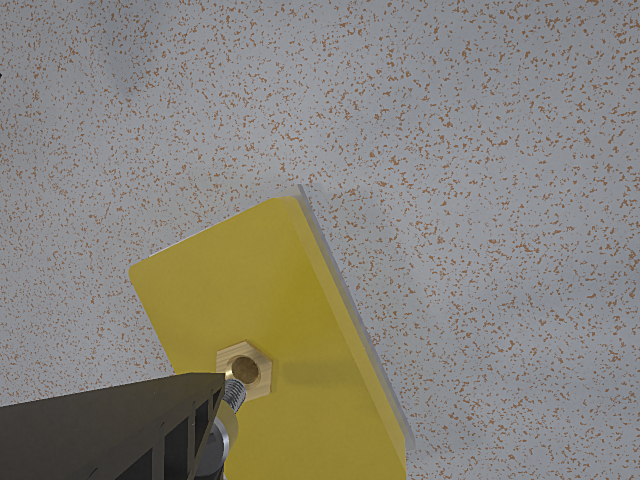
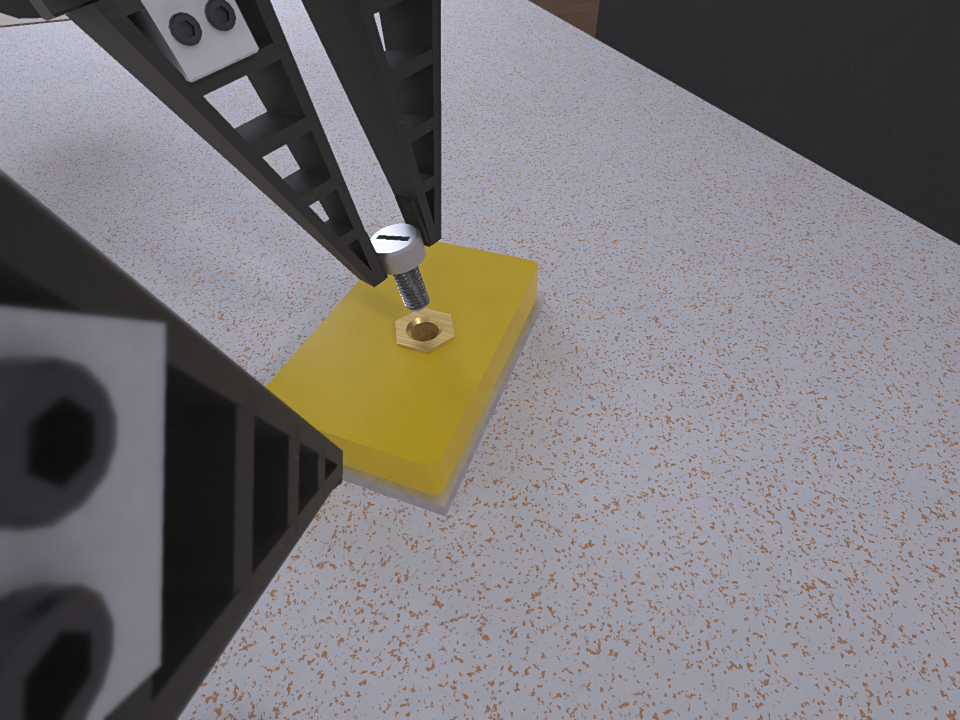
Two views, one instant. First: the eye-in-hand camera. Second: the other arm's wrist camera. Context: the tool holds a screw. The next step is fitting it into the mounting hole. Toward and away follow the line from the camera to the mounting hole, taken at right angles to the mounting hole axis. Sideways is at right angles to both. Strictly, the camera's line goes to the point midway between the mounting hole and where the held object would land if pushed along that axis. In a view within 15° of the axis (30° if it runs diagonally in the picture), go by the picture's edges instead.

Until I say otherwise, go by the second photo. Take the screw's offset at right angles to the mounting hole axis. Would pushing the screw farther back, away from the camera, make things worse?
Yes
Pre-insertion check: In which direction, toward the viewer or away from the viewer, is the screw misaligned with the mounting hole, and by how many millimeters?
Away from the viewer, 1.5 mm
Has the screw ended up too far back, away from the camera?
Yes
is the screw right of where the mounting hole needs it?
no
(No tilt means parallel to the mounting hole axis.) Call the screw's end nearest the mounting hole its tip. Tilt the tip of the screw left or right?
Left
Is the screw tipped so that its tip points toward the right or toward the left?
Its tip points toward the right.
